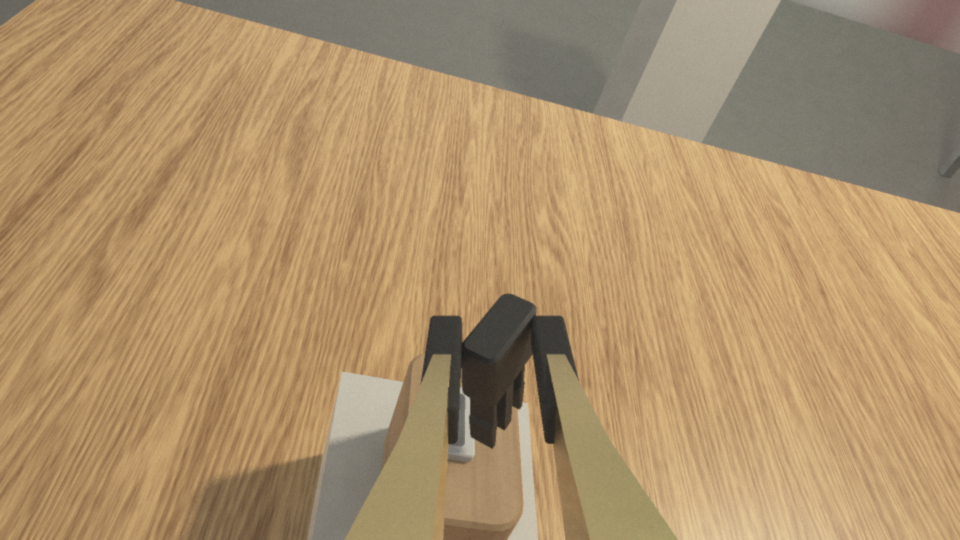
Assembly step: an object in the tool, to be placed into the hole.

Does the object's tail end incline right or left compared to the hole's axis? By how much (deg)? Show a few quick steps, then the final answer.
Lower end at (496, 420)
30 mm back along its center line: (498, 357)
If it were straight, that would be at (528, 354)
The difference has a component of 26.3 px left
At about 3.77 px/mm, that's 26.3 / 3.77 = 7.0 mm
Its tail end leans asin(7.0 / 30) = 13° that way, so its lower end points right
Answer: Left, 13 degrees
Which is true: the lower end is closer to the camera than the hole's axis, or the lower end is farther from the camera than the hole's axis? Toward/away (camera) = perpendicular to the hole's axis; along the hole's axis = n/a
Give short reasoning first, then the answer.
Lower end at (496, 420), hole at (451, 417)
Gap along the axis ≈ 14.2 mm
Pushed straight in, it lands at (483, 448)
Its miss has a component of 14.3 px closer to the camera
Scale that way ≈ 2.58 px/mm
Offset = 14.3 / 2.58 = 5.5 mm
Answer: Closer
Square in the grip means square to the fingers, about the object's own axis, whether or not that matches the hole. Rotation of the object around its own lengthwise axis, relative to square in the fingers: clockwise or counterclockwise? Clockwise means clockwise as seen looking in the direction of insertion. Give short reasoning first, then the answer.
Across its lower end, its midline runs from (485, 415) to (507, 426)
Square in the fingers, that would run from (483, 420) to (509, 420)
So it's rolled about 32° clockwise
Answer: Clockwise
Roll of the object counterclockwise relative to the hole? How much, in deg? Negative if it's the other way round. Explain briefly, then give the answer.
Across its lower end, its midline runs from (485, 415) to (507, 426)
Matched to the hole, that would run from (483, 420) to (509, 420)
So it's rolled about 32° clockwise
Answer: -32
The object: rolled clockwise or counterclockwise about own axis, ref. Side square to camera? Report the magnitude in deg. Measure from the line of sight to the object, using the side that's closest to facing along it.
Clockwise, 29 degrees
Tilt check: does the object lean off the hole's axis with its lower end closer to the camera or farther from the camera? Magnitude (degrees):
Farther, 9 degrees
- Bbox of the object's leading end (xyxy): [469, 394, 522, 449]
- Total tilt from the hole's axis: 16 degrees
